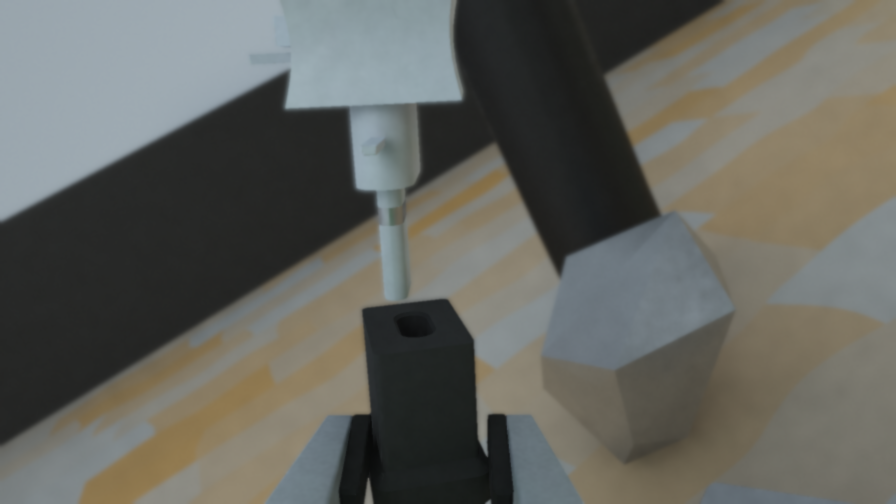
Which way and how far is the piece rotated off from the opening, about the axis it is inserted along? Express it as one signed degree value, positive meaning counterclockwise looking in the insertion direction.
-14°
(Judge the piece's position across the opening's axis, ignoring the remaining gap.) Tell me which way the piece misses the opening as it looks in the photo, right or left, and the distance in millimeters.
Left, 2 millimeters
